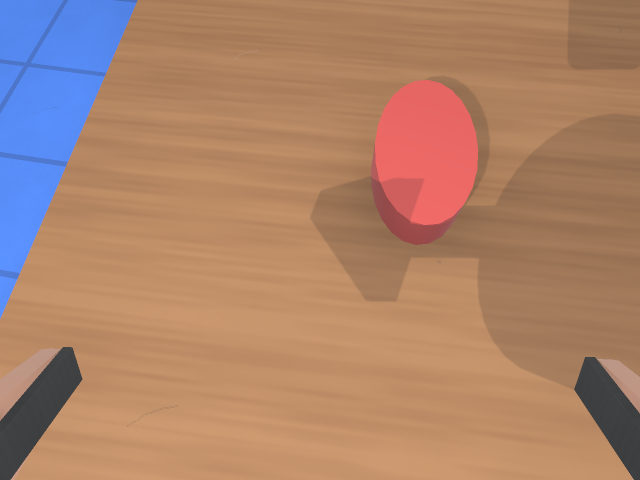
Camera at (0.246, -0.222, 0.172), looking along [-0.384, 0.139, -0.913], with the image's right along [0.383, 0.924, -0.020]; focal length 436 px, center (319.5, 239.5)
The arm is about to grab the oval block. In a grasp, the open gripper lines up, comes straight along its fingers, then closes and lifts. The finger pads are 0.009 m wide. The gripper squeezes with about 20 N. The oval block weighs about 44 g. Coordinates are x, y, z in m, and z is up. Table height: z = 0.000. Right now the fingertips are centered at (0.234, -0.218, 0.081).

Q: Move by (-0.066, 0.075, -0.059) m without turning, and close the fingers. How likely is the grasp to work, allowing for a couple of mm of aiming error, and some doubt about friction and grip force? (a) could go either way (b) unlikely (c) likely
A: b
